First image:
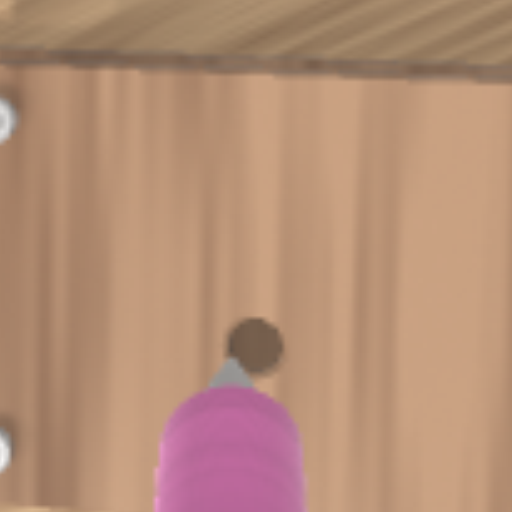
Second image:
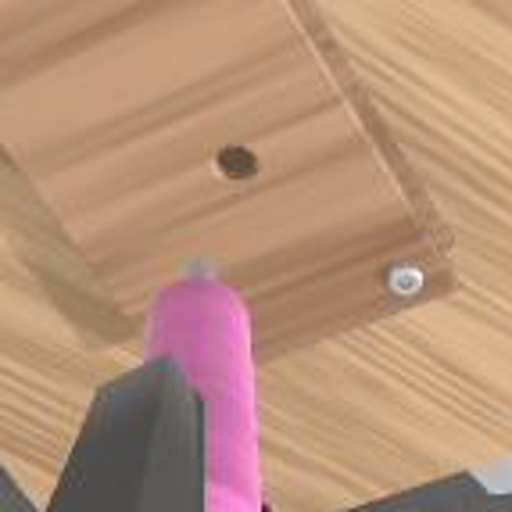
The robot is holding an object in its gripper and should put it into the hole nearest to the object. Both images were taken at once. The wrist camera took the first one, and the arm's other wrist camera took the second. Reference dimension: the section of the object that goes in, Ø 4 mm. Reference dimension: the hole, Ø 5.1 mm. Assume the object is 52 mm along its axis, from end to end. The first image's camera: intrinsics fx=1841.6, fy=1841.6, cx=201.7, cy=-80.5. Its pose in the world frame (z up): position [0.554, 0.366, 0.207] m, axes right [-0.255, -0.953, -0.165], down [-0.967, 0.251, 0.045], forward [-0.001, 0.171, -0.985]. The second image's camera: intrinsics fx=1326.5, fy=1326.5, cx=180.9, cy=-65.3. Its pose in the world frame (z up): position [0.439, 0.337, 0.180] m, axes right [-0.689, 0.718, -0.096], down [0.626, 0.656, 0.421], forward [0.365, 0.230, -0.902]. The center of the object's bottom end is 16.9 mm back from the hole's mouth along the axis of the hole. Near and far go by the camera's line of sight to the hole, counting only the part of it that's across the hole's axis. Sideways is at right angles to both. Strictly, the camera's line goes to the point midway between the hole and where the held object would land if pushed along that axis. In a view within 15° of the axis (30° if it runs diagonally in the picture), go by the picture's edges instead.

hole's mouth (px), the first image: (255, 346)
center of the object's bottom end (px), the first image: (231, 360)
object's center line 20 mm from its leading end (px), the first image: (230, 484)
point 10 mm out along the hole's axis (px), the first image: (239, 378)
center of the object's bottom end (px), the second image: (198, 258)
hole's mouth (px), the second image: (235, 165)
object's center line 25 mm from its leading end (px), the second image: (197, 375)
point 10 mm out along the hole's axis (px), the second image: (230, 213)
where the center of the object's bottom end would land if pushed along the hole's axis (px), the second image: (209, 173)
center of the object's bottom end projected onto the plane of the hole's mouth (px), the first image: (258, 309)

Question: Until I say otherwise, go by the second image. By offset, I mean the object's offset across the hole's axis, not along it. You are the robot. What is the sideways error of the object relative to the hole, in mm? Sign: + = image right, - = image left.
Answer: -3 mm

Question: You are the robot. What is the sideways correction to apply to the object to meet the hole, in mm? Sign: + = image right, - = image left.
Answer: +3 mm

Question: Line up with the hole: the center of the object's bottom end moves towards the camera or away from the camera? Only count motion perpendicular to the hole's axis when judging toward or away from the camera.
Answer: towards

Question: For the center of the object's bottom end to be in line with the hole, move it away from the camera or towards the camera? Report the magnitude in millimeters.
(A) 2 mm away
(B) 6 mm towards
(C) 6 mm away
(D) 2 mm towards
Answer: D

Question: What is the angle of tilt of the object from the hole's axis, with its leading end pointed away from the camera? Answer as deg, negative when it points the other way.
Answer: 13

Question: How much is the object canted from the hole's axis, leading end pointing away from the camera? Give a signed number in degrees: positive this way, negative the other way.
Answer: 13

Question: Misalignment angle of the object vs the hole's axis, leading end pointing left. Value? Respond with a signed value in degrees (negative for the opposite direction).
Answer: 3

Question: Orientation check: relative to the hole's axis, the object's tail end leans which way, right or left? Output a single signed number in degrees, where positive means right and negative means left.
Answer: 3
